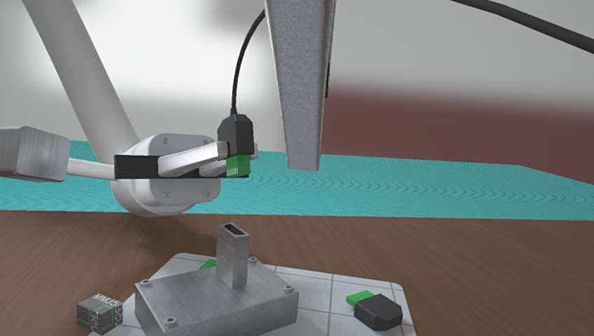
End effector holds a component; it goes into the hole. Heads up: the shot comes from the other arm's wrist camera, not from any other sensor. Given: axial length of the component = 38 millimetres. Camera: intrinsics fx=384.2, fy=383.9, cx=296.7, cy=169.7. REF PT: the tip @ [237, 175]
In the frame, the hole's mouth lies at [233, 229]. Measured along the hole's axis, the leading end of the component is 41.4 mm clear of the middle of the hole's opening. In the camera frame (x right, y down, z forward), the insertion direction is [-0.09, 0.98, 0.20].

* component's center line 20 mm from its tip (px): [235, 144]
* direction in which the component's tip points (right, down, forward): [0.07, 0.99, -0.10]
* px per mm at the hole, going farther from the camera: 0.5
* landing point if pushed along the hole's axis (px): [233, 236]
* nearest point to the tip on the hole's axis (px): [237, 171]
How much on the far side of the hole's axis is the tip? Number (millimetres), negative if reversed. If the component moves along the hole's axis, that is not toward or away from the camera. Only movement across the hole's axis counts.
-13.0
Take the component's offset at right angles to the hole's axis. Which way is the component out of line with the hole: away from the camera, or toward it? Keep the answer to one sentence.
It is out of line toward the camera.
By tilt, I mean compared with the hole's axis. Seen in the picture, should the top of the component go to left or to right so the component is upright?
right
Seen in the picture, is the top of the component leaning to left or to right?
left
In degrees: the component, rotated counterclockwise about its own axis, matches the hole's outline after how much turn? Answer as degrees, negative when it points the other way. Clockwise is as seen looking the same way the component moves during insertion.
0
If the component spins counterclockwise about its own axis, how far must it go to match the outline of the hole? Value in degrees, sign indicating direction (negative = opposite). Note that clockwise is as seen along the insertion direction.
0
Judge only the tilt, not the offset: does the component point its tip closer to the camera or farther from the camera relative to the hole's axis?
closer
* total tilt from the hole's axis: 20°
